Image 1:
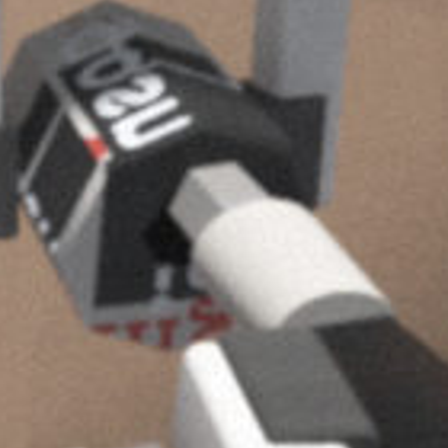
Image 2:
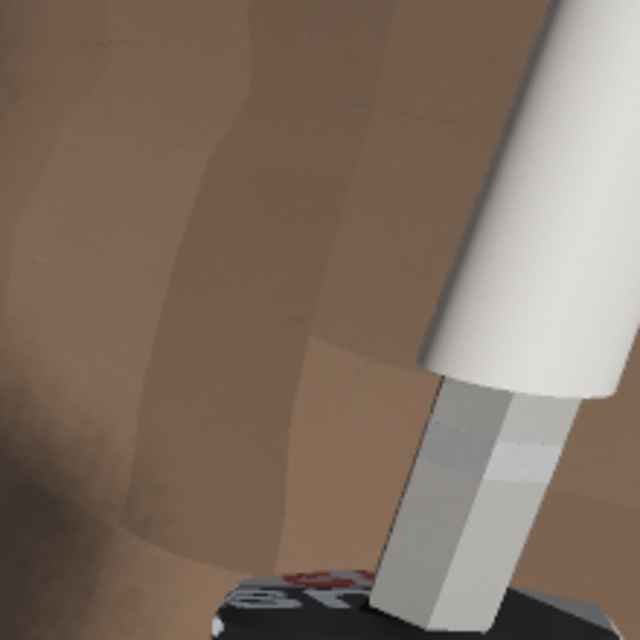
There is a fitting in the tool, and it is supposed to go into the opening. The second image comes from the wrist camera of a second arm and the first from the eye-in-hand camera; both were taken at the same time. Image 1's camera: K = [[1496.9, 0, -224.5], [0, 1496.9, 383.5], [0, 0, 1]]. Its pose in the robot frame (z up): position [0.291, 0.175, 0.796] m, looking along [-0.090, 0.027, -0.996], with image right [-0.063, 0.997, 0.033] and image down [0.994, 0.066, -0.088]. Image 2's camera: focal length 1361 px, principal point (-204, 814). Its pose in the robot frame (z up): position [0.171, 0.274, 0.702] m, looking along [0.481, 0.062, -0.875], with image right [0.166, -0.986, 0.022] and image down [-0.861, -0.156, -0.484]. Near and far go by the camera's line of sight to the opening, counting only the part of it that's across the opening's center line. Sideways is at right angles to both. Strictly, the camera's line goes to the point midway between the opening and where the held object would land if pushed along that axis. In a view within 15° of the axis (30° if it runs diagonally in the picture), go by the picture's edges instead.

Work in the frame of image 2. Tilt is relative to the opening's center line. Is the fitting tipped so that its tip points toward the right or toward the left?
Its tip points toward the left.
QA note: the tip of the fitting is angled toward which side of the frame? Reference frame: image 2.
Left
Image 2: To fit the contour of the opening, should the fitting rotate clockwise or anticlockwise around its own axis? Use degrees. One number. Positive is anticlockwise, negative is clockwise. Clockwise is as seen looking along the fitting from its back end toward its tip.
-7
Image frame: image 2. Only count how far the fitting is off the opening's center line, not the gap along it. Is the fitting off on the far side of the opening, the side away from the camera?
No
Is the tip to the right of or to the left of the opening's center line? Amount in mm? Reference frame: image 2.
0 mm
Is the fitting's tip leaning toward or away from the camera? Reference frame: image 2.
It's leaning away from the camera.
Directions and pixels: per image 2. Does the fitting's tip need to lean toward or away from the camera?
It needs to lean toward the camera.
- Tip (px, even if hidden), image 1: (212, 201)
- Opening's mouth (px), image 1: (188, 229)
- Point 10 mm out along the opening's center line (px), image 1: (215, 269)
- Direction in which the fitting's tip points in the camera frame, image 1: [0.00, -0.41, 0.91]
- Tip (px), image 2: (427, 608)
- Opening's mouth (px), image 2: (428, 610)
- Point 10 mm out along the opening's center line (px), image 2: (448, 492)
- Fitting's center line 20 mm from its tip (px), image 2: (518, 361)
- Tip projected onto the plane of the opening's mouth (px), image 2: (425, 622)
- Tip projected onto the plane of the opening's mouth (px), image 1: (209, 197)
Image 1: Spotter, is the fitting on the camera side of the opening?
Yes
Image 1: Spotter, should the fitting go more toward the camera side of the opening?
No
